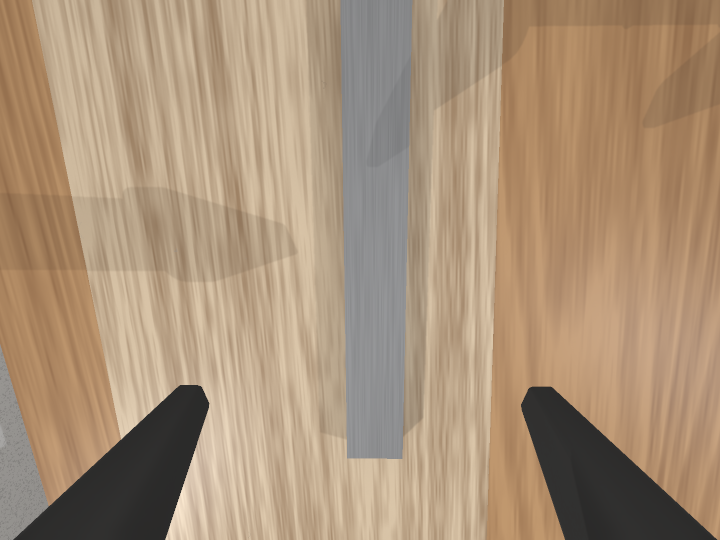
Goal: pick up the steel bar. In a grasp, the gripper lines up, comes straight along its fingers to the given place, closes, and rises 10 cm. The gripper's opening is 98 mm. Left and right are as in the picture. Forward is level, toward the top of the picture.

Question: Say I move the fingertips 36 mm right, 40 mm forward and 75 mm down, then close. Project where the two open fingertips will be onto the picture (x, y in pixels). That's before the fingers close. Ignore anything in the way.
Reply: (338, 239) and (535, 238)

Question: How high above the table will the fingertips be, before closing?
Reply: 6 mm

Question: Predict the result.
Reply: It's held firmly, and lifts cleanly.
